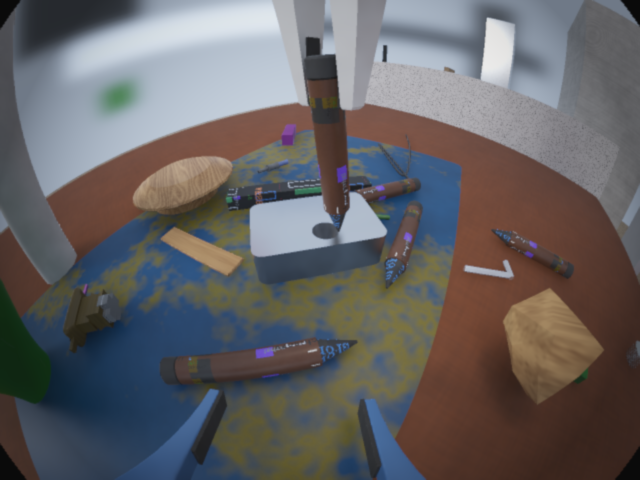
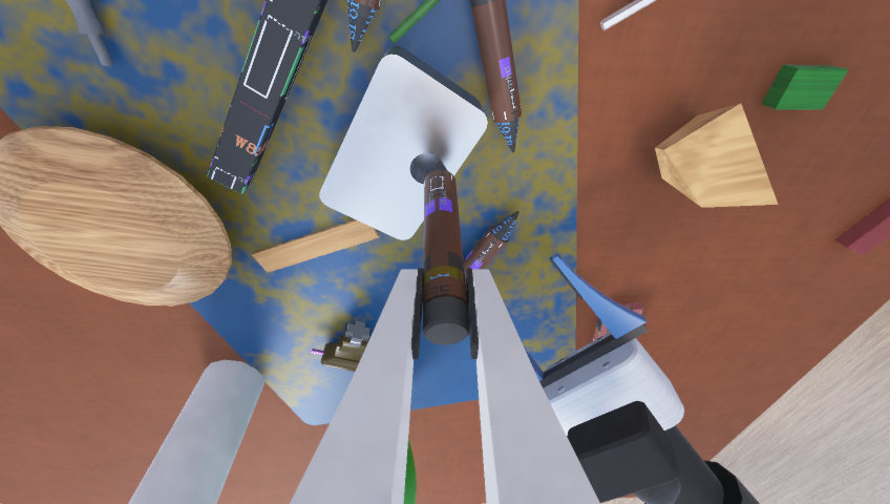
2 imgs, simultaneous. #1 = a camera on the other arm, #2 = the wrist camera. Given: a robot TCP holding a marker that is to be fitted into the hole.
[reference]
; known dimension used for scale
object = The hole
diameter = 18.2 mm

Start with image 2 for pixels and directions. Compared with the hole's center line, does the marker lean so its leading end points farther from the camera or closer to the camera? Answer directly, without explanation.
closer
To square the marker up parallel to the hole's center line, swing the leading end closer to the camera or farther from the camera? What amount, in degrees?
farther, 9 degrees
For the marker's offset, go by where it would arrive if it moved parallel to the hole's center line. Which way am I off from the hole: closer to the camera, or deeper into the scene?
Closer to the camera.
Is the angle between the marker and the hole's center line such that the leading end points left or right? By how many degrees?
right, 1 degree
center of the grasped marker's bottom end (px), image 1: [338, 231]
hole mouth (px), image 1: [325, 230]
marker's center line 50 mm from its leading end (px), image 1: [333, 164]
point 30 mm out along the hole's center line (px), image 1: [326, 190]
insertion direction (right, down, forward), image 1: [-0.01, 0.77, 0.64]
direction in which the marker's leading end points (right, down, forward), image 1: [0.11, 0.69, 0.72]
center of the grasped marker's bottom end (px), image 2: [439, 160]
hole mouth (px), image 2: [426, 169]
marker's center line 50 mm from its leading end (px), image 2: [441, 221]
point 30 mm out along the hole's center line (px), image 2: [426, 195]
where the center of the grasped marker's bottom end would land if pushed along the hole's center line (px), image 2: [439, 160]
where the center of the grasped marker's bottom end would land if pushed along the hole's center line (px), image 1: [338, 231]
